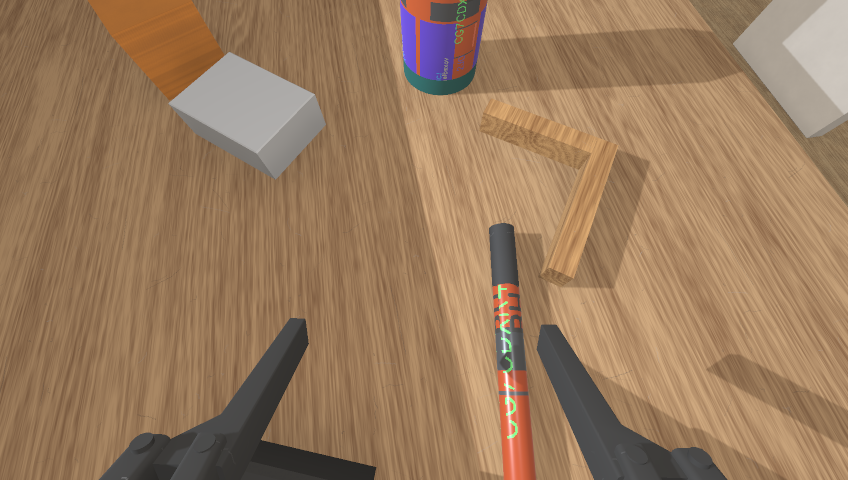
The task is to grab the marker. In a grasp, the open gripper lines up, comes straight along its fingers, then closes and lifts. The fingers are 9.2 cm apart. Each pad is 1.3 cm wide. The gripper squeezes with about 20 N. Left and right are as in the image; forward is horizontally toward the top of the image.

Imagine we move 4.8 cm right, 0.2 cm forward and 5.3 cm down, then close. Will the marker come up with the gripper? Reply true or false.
false

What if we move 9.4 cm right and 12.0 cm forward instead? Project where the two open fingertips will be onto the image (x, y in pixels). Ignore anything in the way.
(512, 102) and (684, 106)

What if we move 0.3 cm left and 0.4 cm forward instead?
(302, 321) and (531, 327)
